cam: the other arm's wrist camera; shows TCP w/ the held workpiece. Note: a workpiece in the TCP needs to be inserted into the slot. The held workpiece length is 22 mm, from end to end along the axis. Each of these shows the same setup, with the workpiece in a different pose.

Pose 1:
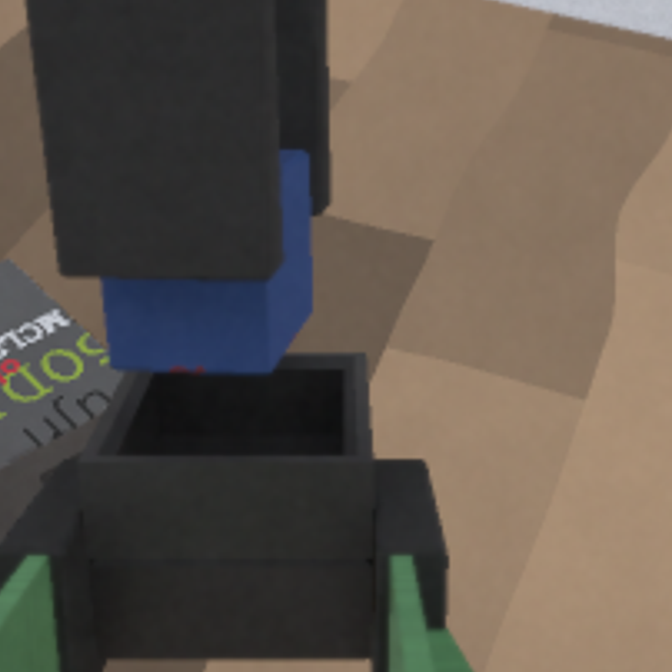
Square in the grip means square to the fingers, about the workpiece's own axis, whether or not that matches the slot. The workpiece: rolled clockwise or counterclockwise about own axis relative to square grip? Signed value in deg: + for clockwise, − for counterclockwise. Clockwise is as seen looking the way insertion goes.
1.4
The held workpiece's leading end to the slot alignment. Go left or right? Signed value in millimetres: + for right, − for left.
2.3
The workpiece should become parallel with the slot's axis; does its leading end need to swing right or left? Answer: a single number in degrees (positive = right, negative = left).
-1.0
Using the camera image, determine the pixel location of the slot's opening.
(239, 400)

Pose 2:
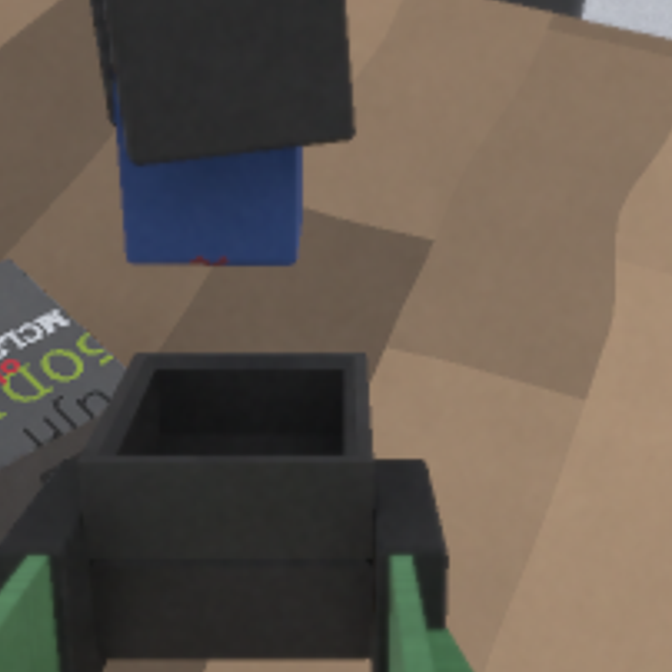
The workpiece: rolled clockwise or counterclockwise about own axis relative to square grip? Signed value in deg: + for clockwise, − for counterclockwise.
13.5
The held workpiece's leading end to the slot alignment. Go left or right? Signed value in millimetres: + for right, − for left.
1.4
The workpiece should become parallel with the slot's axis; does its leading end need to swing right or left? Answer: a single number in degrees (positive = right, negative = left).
0.2
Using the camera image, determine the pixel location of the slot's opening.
(239, 400)

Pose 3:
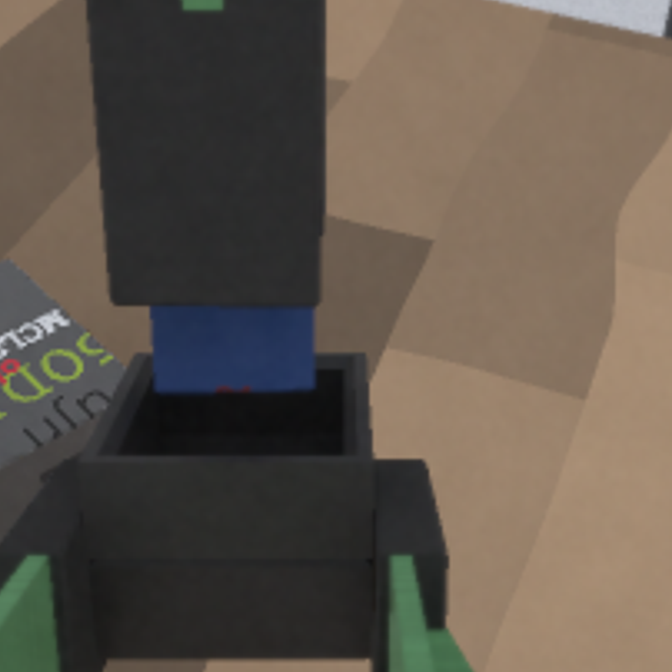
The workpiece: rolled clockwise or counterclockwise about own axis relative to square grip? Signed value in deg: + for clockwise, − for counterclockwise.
-5.0
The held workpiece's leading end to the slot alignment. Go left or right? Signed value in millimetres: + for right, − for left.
0.4
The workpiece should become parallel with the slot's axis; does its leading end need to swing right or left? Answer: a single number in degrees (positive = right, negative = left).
0.5
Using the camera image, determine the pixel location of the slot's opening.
(239, 400)

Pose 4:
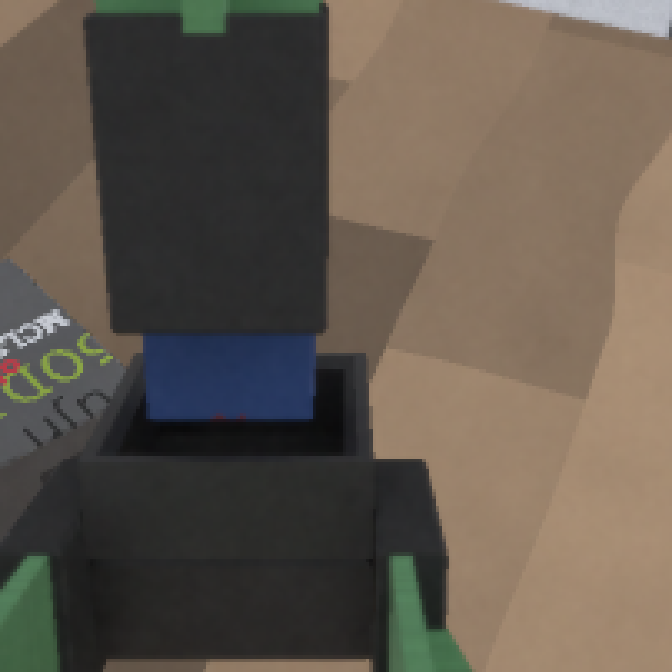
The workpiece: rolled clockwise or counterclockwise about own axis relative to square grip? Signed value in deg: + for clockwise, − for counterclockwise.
0.0
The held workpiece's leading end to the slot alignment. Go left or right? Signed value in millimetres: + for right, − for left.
0.0
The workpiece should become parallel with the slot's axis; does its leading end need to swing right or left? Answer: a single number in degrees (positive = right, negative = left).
0.0
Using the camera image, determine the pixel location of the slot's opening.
(239, 400)

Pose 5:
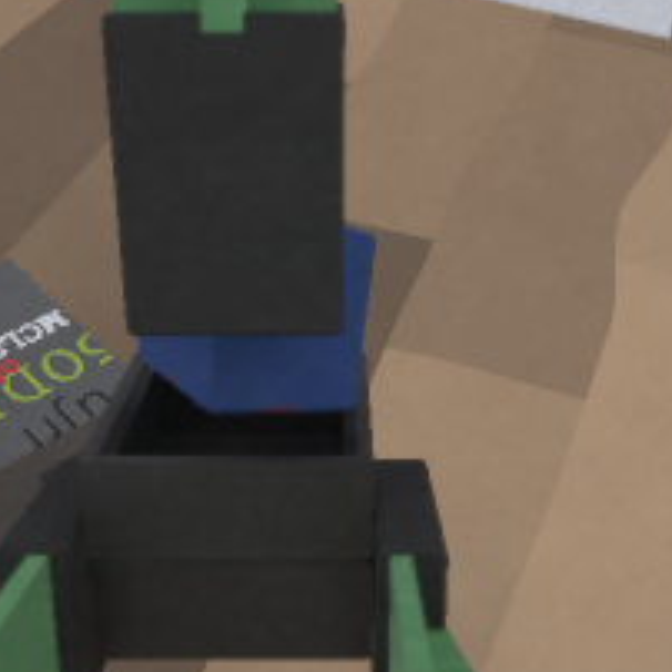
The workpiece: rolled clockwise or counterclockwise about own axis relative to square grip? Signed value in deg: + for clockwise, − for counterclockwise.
-27.0
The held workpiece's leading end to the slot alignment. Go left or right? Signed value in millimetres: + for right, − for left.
-0.2
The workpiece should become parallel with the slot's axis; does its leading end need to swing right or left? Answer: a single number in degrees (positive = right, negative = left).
7.5
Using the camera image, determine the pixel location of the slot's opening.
(239, 400)

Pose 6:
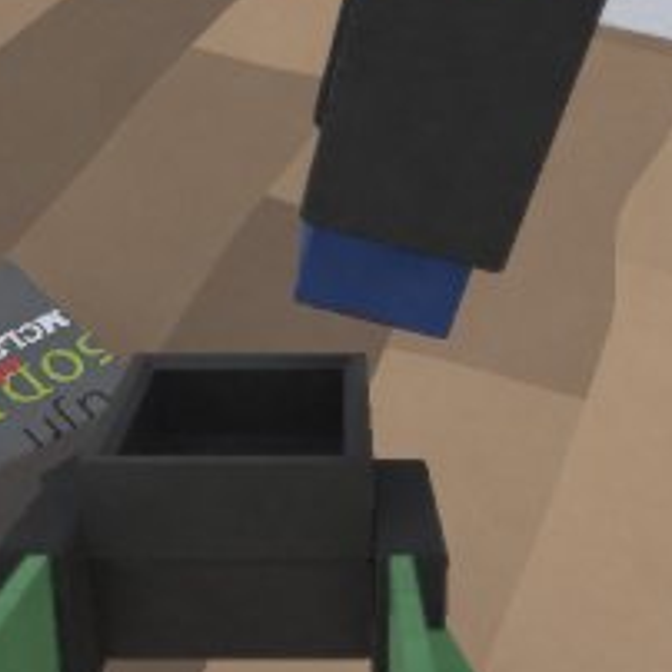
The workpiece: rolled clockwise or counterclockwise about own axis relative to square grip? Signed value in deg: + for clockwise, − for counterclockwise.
0.0
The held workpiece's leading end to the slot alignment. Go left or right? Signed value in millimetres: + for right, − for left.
-17.0
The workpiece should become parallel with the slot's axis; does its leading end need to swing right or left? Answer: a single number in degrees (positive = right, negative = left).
14.7
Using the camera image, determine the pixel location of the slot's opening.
(239, 400)

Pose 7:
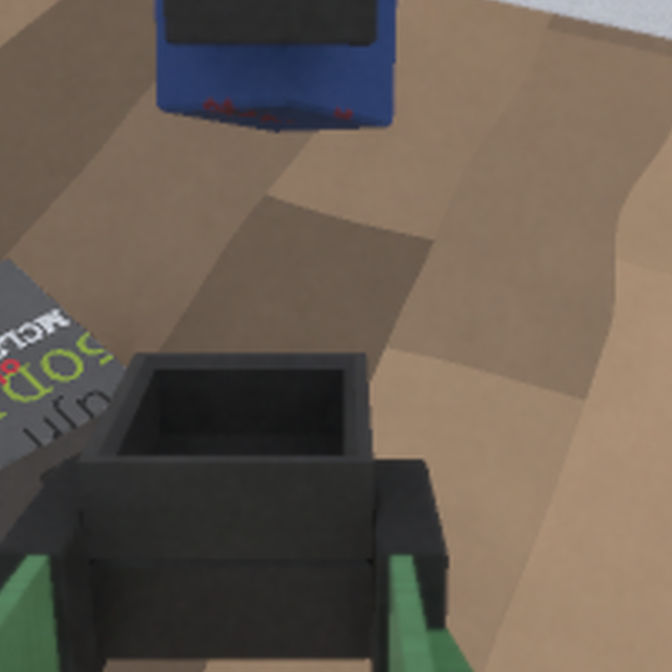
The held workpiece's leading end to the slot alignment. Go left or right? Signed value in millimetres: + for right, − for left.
-6.1
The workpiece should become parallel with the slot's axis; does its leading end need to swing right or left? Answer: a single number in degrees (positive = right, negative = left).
2.2
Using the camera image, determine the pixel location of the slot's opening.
(239, 400)
